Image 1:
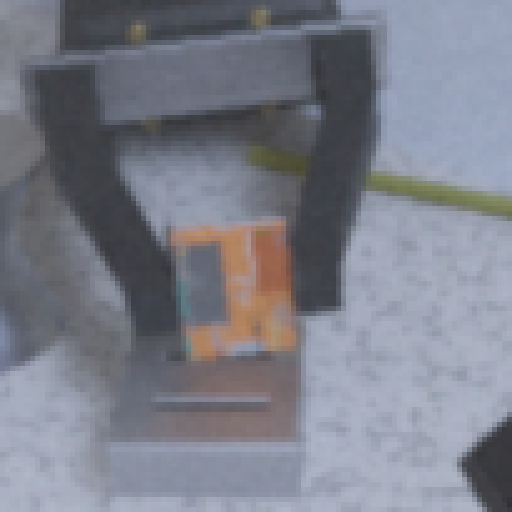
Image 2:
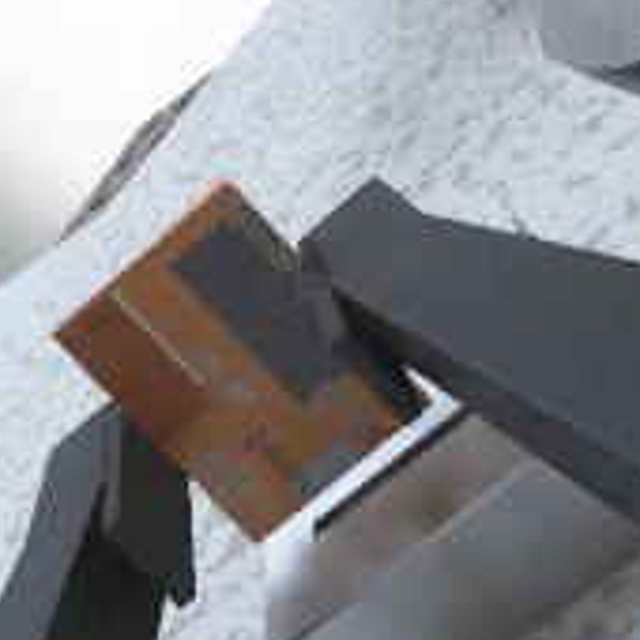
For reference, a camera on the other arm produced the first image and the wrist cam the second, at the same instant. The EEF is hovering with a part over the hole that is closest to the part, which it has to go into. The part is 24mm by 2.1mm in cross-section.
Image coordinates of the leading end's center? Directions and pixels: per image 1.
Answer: (242, 352)
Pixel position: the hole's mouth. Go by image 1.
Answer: (216, 356)
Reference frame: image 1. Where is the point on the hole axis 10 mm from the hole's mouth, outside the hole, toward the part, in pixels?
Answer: (214, 318)
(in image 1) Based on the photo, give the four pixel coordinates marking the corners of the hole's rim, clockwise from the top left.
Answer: (162, 352), (271, 352), (271, 359), (161, 359)
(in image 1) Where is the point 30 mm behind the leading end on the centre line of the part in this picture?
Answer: (228, 234)
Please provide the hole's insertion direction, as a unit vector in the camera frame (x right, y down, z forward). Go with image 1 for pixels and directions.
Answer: [0.05, 0.79, 0.61]
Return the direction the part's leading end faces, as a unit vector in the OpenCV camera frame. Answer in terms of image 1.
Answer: [0.10, 0.79, 0.61]
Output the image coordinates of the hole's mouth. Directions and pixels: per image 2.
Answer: (401, 460)
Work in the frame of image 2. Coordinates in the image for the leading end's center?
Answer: (343, 471)
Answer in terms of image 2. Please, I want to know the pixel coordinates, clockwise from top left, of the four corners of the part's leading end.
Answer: (256, 536), (430, 395), (434, 404), (257, 546)
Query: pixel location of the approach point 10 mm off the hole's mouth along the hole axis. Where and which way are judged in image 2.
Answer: (334, 396)
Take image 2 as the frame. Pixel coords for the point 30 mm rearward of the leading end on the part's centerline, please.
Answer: (150, 269)
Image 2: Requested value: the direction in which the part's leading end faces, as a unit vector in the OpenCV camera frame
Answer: [0.67, 0.72, 0.18]
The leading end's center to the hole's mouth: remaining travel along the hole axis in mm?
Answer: 2 mm
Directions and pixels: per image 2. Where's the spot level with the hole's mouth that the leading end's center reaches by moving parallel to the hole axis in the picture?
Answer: (357, 485)
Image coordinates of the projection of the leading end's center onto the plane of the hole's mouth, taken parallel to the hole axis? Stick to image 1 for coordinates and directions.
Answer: (242, 360)
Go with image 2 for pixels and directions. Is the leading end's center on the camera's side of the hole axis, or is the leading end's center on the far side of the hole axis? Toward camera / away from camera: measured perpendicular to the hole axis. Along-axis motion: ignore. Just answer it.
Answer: Far side
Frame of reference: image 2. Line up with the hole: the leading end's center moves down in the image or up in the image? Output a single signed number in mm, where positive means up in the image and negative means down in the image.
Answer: 5
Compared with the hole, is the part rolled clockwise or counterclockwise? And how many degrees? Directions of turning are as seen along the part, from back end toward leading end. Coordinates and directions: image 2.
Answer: Counterclockwise, 8 degrees
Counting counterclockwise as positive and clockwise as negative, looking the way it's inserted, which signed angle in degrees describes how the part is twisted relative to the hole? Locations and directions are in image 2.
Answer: 8°
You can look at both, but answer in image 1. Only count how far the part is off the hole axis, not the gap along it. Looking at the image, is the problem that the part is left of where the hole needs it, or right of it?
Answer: It's right of it.
